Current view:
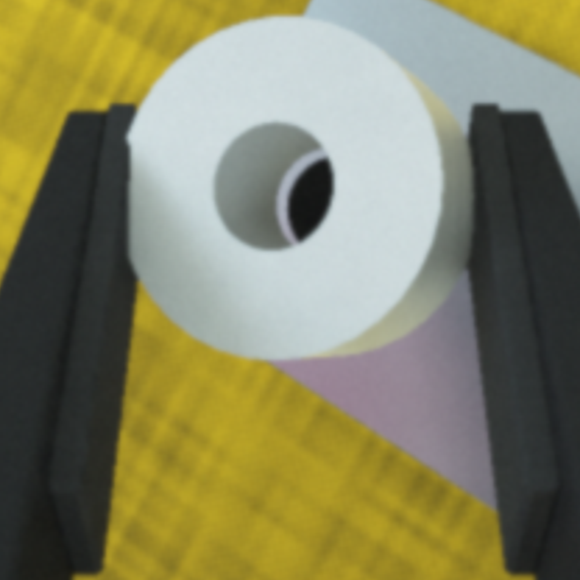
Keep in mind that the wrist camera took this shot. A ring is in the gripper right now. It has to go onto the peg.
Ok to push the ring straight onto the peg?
Yes. It's lined up and straight, so guide it straight on.
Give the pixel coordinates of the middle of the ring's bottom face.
[330, 203]
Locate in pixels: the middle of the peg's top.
[335, 207]
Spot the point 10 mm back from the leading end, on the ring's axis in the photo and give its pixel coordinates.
[293, 192]
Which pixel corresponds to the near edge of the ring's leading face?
[476, 232]
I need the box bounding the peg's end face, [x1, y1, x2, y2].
[286, 155, 385, 259]
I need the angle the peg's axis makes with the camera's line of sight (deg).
19
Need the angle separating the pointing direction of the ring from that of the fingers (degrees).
54
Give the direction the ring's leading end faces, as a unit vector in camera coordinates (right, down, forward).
[0.33, 0.10, 0.94]
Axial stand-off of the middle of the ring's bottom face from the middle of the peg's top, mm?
1.8 mm
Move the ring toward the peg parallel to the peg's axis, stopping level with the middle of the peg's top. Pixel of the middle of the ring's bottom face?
[336, 205]
